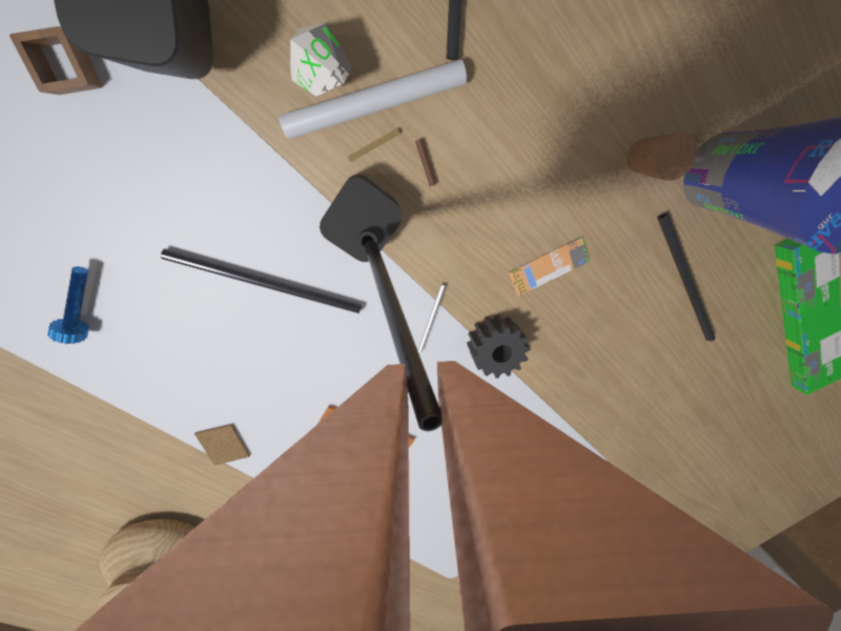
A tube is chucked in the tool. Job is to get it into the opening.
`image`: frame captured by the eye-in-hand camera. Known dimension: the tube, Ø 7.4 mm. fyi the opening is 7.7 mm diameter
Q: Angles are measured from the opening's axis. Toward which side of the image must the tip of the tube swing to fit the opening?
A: Right
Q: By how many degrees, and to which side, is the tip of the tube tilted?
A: 7.2° to the left
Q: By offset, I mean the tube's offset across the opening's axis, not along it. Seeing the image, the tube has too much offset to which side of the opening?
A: The right
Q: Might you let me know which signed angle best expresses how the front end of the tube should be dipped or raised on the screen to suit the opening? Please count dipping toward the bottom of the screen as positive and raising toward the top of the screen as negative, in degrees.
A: +7.3°
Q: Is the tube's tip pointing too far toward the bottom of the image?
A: No
